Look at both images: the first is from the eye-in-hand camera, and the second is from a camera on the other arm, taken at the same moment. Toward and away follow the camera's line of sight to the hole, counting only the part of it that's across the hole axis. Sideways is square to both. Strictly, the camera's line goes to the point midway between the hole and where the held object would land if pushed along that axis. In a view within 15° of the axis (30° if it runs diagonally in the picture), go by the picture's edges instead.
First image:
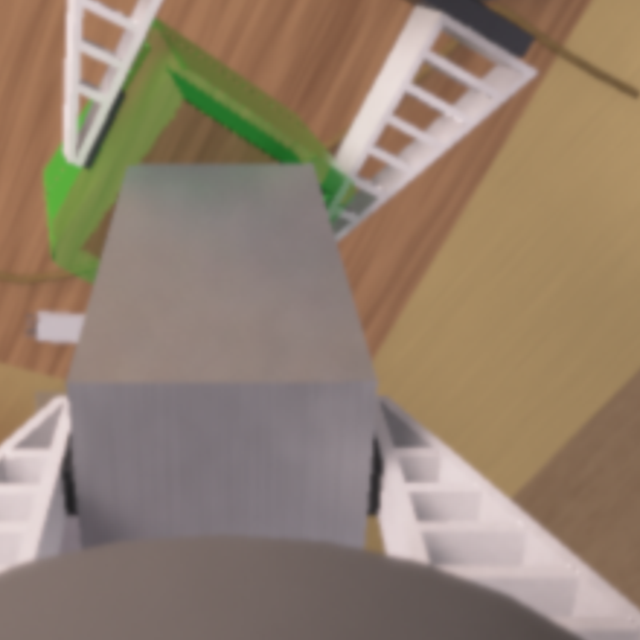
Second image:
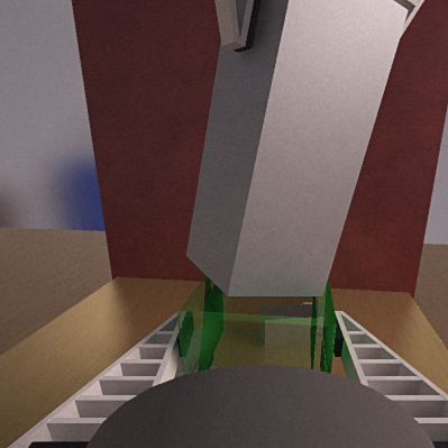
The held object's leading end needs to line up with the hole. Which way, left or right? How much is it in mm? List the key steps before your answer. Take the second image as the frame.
Tip at (252, 275), hole at (262, 291)
Gap along the axis ≈ 5.6 mm
Pushed straight in, it lands at (252, 288)
Its miss has a component of 10.8 px left
Scale that way ≈ 2.52 px/mm
Offset = 10.8 / 2.52 = 4.3 mm
Final answer: right, 4.3 mm

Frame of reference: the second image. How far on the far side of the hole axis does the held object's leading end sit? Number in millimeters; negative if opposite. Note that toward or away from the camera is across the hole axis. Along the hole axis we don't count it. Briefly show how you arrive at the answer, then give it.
The second image: tip at (252, 275), hole at (262, 291)
The first image: tip at (220, 250), hole at (206, 222)
Let g be the gap along the axis, d the offset away from the second image's camera, and s the offset to the right in the second image
s ≈ -4.3 mm
In the second image it looks 6.2 mm out along the axis: 0.93 g + 0.37 d + 0.01 s = 6.2
In the first image it looks 0.4 mm across the axis (right is positive): -0.78 d - 0.63 s = 0.4
Solving: g = 5.5 mm, d = 3.0 mm
Final answer: 3.0

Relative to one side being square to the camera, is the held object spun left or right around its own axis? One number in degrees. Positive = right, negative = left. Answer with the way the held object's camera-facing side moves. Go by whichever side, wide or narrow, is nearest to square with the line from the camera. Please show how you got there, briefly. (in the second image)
Across its tip, its midline runs from (204, 273) to (293, 276)
Square to the camera, that would run from (201, 263) to (301, 286)
So it's rolled about 33° right
Final answer: 33

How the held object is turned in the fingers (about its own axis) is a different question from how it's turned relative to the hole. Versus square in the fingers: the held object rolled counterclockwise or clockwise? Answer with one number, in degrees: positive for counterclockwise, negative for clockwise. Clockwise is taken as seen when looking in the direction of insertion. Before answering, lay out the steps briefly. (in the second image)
Across its tip, its midline runs from (204, 273) to (293, 276)
Square in the fingers, that would run from (204, 273) to (293, 276)
So it's rolled about 0°
Final answer: 0

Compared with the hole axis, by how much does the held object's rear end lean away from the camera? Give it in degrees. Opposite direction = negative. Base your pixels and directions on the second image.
2

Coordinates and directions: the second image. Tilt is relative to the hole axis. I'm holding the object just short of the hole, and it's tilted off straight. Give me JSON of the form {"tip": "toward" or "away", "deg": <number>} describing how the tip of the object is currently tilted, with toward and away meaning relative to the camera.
{"tip": "toward", "deg": 2}

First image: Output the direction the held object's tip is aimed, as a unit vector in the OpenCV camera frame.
[0.01, -0.45, 0.89]

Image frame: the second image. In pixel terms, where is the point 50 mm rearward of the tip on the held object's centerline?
(282, 142)

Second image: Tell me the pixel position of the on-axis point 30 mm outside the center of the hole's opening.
(264, 214)

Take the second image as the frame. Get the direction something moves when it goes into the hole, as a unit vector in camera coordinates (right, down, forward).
[-0.01, 0.93, 0.36]

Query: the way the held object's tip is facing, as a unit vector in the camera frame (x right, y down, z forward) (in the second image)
[-0.22, 0.92, 0.32]

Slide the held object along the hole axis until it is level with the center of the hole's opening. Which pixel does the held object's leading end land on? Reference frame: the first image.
(215, 239)
